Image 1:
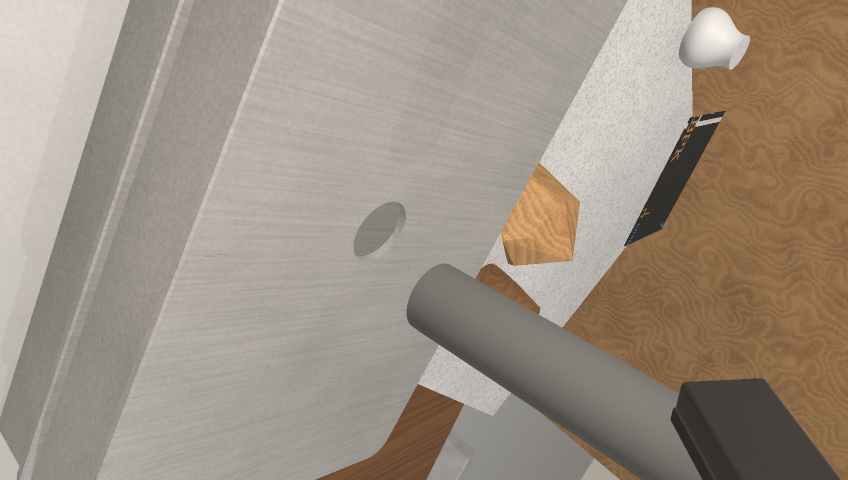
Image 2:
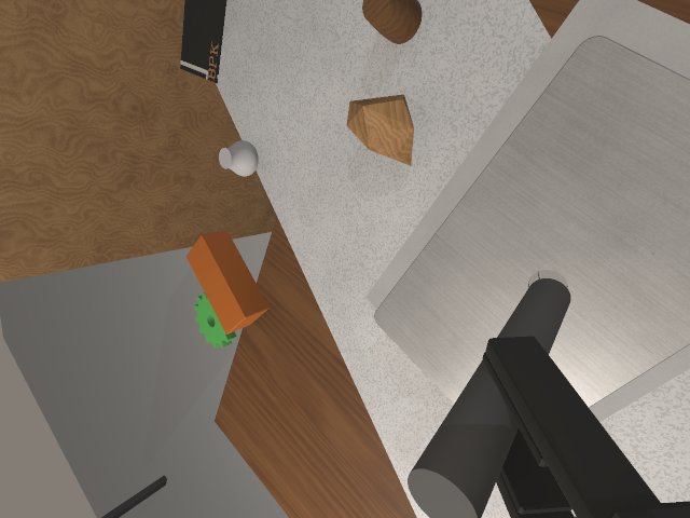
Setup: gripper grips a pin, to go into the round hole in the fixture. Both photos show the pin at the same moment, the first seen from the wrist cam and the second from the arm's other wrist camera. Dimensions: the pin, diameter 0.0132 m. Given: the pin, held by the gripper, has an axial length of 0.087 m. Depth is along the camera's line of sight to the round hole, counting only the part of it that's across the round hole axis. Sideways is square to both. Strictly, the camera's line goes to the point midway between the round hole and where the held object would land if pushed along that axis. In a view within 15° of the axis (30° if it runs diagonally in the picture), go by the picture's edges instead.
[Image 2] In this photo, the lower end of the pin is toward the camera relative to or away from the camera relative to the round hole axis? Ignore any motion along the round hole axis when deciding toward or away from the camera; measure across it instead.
Toward
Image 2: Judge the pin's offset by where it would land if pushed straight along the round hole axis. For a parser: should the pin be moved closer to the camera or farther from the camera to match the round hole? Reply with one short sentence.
It should be moved farther from the camera.
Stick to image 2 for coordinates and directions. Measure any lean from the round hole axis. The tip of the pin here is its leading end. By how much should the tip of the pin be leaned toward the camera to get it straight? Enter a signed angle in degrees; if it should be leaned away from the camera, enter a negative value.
-9.4°
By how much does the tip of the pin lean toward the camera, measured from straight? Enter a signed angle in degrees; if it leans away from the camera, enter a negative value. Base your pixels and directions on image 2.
9.4°
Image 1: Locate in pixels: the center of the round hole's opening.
(380, 231)
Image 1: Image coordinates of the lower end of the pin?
(432, 296)
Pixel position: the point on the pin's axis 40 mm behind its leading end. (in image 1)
(628, 416)
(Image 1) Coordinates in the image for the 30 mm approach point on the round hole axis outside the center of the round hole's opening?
(494, 322)
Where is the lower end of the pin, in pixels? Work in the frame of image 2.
(548, 295)
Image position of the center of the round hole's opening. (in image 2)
(547, 286)
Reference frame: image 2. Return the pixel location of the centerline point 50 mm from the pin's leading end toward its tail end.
(504, 380)
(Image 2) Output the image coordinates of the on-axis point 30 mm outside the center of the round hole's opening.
(532, 310)
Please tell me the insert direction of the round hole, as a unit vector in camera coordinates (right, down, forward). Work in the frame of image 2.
[0.60, -0.20, 0.78]
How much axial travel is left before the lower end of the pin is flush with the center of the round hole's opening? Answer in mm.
17.5 mm
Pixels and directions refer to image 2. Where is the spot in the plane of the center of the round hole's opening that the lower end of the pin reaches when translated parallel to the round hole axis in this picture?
(556, 283)
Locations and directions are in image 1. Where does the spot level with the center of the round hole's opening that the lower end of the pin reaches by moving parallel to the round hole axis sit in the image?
(370, 245)
